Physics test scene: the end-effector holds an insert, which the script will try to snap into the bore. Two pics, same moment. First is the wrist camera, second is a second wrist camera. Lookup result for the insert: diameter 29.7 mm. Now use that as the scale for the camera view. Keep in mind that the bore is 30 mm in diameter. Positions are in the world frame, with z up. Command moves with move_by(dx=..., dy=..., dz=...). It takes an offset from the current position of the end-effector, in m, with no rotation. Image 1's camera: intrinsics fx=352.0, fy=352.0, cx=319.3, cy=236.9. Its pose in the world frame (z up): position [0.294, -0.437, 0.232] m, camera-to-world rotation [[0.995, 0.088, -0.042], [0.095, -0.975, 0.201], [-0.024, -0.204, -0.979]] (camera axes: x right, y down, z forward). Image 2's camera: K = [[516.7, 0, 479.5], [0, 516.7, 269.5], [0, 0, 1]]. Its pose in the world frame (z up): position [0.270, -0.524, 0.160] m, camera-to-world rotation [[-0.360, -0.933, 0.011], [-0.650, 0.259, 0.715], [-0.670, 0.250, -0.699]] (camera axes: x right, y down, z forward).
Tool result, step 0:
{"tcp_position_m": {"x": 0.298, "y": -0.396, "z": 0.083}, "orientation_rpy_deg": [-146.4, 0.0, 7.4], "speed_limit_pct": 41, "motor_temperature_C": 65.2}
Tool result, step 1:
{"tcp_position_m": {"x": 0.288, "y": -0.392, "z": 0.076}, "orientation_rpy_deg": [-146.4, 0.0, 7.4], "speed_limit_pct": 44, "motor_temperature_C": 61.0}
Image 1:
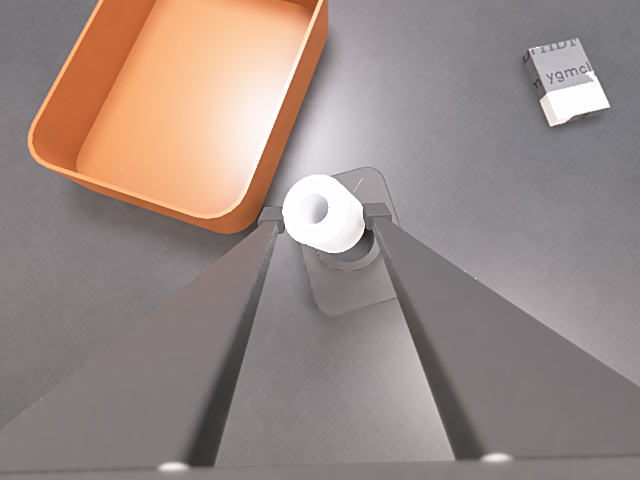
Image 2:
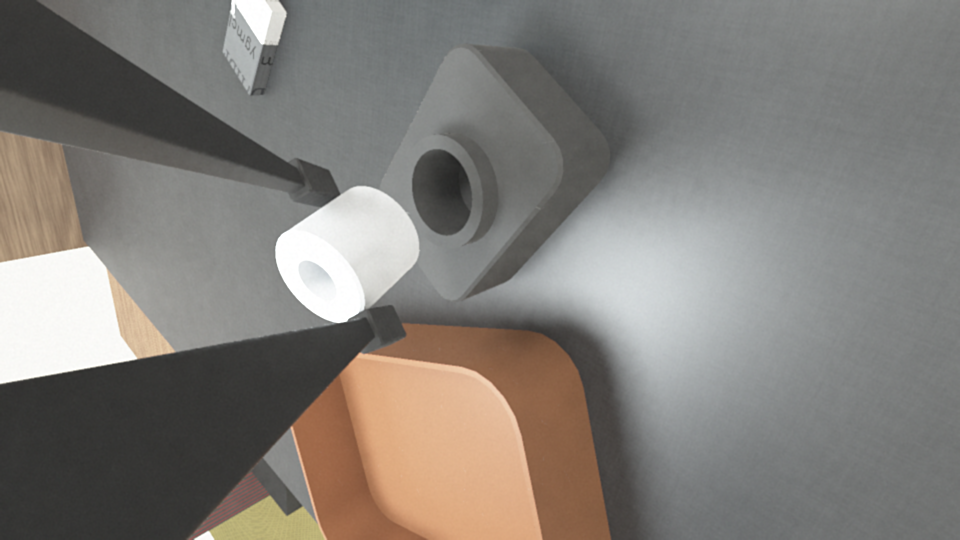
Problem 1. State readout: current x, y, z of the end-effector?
{"x": 0.288, "y": -0.392, "z": 0.076}

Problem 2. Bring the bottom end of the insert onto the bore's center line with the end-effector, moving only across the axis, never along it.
move_by(dx=0.008, dy=0.000, dz=0.000)
